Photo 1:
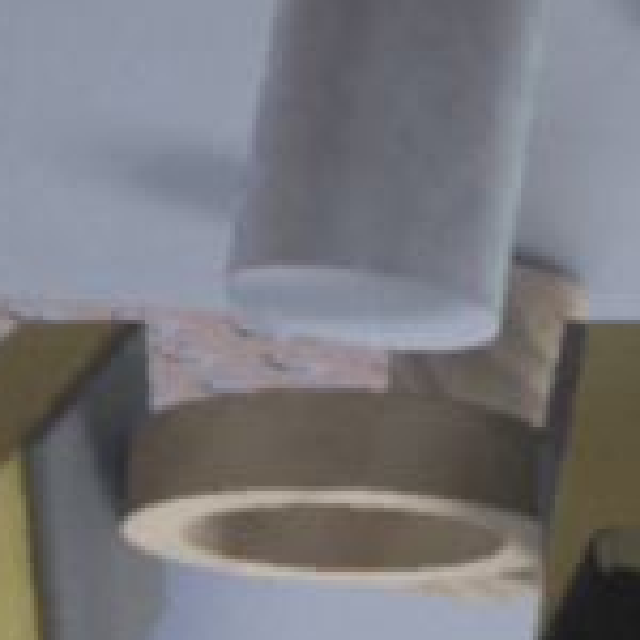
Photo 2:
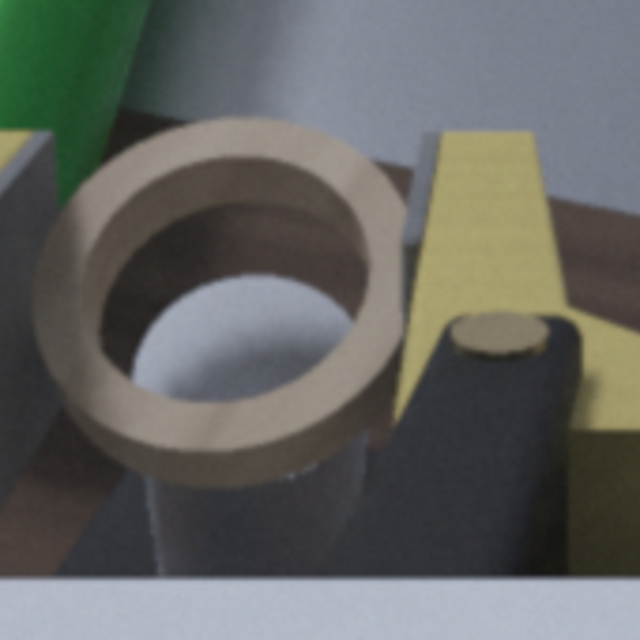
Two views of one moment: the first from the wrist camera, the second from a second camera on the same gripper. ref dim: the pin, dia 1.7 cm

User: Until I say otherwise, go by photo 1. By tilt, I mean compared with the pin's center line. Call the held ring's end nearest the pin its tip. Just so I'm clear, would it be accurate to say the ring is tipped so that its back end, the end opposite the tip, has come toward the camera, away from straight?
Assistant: Yes
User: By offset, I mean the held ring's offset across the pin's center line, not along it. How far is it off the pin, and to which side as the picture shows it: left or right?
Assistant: 0.7 mm to the right
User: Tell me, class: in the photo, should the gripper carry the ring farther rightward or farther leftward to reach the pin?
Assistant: It should carry it farther leftward.
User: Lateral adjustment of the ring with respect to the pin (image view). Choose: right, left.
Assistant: Left
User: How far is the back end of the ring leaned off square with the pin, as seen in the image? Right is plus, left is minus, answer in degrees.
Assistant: 6°
